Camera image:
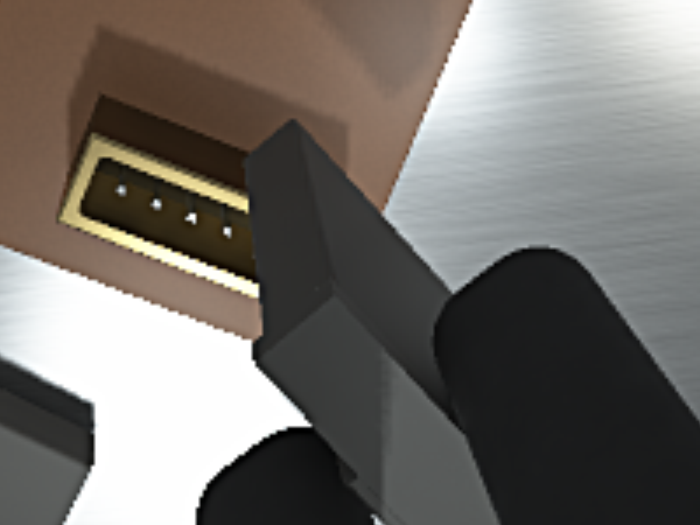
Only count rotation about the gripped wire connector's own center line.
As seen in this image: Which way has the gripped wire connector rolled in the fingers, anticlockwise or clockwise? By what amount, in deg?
anticlockwise, 4°
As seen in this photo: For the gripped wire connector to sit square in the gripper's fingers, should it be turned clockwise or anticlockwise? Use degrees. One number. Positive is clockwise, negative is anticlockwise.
4
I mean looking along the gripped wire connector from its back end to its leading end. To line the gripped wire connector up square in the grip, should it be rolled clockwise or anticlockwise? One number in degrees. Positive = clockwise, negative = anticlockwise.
4
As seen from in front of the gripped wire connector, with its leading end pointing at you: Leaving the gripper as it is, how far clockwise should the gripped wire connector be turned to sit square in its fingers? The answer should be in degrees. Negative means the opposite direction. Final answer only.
-4
